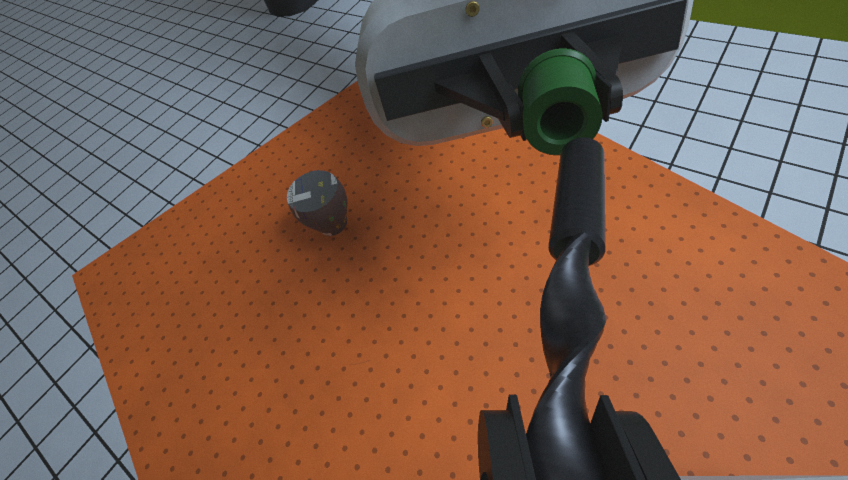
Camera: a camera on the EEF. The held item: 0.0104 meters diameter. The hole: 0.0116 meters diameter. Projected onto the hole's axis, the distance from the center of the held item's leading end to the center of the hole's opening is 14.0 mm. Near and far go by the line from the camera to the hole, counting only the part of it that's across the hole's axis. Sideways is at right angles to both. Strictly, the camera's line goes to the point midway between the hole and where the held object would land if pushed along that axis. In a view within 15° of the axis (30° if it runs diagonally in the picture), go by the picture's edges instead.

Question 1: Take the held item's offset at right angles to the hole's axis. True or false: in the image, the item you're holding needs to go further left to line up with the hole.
True
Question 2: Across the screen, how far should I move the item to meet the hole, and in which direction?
3.5 mm to the left
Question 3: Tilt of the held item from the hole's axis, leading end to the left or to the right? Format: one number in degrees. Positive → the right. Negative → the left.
7
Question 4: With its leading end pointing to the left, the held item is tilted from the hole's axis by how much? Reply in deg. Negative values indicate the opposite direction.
-7
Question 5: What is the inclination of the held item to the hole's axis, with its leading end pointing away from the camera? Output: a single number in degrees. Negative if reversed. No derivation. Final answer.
3
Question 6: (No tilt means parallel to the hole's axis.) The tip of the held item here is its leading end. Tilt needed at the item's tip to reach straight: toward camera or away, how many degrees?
Toward, 3°
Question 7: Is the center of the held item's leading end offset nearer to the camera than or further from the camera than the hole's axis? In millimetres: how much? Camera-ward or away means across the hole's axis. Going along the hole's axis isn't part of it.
further, 2.3 mm
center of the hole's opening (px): (561,123)
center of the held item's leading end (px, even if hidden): (582,153)
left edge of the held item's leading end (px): (565,156)
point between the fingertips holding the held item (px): (550,420)
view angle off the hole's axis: 29 deg
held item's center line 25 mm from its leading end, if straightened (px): (595,217)
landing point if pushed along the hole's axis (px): (576,127)
